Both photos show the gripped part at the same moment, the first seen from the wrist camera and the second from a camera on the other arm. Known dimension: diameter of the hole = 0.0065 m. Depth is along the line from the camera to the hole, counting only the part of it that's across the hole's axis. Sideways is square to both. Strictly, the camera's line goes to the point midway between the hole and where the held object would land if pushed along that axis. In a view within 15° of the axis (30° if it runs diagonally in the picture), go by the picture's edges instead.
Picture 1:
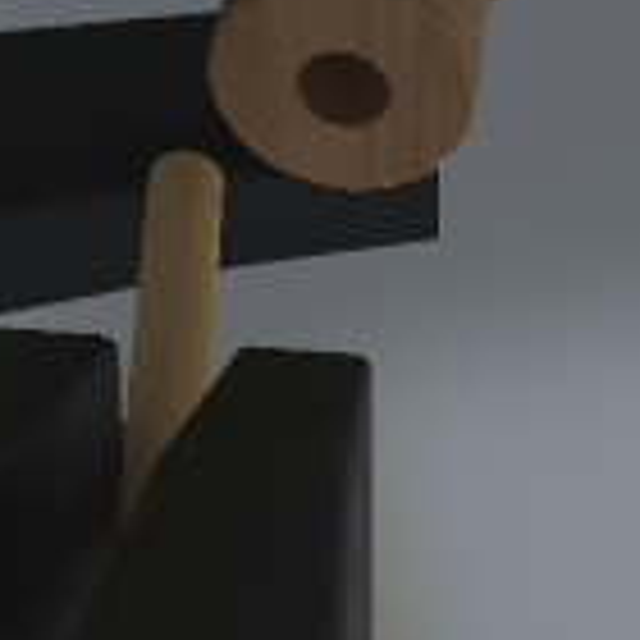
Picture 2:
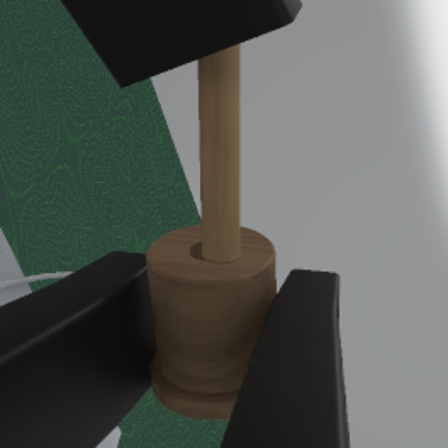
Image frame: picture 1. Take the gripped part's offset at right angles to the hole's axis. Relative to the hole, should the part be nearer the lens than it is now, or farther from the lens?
Nearer
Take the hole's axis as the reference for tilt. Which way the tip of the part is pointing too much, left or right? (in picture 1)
It points too much to the left.
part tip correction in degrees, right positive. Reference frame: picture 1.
6
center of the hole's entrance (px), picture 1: [343, 90]
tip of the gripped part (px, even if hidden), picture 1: [187, 173]
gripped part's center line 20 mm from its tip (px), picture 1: [169, 385]
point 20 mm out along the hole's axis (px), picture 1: [305, 285]
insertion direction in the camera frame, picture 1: [-0.04, -0.73, 0.68]
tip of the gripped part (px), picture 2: [220, 258]
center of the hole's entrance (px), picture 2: [211, 250]
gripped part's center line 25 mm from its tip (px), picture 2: [219, 64]
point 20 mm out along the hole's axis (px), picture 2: [201, 117]
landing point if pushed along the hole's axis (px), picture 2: [223, 288]
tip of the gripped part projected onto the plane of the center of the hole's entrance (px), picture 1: [198, 131]
